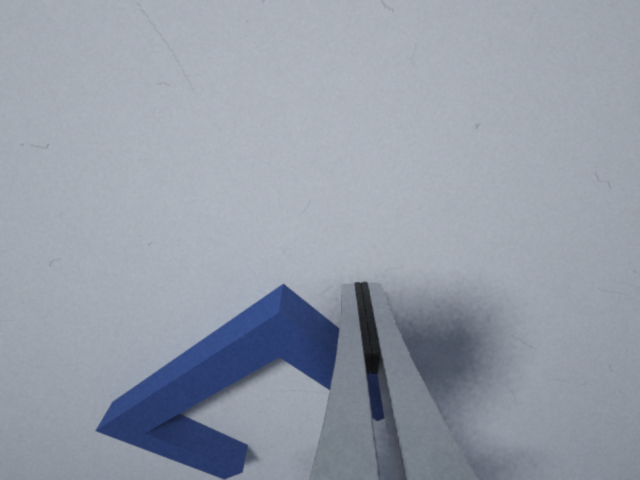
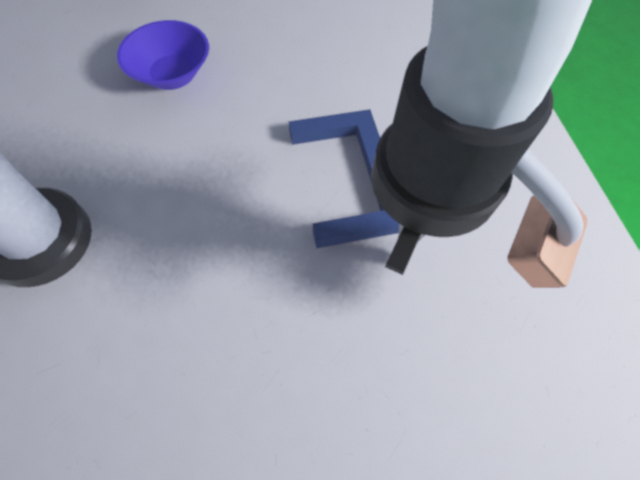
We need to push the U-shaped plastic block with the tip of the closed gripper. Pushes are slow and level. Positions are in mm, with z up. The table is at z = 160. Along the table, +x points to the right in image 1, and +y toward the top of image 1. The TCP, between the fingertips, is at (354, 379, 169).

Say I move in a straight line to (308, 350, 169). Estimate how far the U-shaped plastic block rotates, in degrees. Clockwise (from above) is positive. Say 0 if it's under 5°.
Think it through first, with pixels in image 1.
The push goes from (360, 291) to (244, 342).
In image 1, it goes mostly left.
The center of mass is at (227, 395).
The push's line passes above the center of mass.
Pushing left, above the center of mass, turns it counterclockwise.
Answer: -9

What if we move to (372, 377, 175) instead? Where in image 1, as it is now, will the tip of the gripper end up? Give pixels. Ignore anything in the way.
(414, 309)
